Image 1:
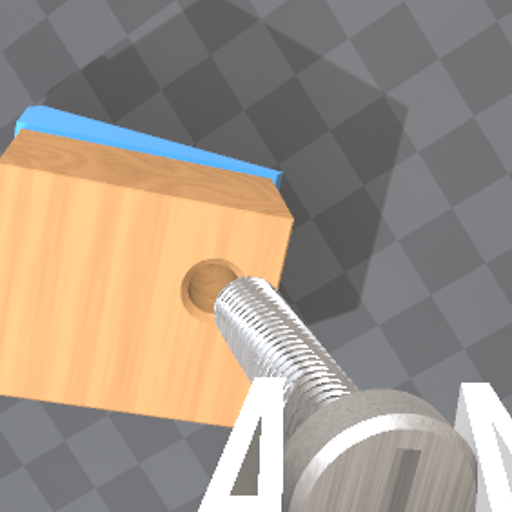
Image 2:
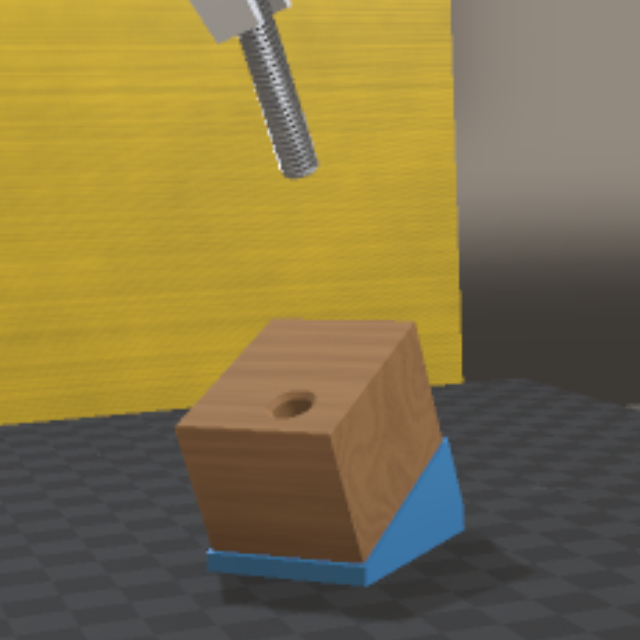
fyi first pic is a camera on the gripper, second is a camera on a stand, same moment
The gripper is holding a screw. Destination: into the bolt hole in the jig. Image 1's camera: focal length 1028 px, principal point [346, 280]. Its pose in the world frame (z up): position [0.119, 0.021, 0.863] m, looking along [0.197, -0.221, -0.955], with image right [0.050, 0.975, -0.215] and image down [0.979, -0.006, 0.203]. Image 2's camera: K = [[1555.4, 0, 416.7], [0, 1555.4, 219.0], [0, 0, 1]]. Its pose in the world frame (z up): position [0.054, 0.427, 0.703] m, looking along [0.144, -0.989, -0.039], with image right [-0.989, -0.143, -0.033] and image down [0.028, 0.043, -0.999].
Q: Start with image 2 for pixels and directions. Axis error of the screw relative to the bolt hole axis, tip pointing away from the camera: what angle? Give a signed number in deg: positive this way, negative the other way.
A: 7
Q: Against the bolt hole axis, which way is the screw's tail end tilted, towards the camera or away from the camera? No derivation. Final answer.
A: Towards
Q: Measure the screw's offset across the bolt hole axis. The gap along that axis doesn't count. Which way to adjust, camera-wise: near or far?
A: Far.
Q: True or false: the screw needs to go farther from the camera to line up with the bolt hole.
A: True
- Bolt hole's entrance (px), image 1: [214, 291]
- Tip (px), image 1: [246, 308]
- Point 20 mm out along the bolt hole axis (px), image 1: [220, 317]
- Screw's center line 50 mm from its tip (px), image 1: [336, 435]
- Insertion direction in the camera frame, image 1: [-0.18, -0.30, 0.94]
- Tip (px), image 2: [300, 169]
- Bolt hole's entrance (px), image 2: [290, 404]
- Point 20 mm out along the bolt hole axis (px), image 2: [276, 351]
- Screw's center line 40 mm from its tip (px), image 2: [264, 52]
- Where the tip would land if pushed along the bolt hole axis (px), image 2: [358, 399]
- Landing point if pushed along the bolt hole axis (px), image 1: [215, 199]
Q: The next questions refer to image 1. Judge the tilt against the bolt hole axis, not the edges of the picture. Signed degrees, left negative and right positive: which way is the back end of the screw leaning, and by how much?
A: +7°
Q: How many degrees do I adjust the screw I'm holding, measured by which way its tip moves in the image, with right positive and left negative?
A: 7°
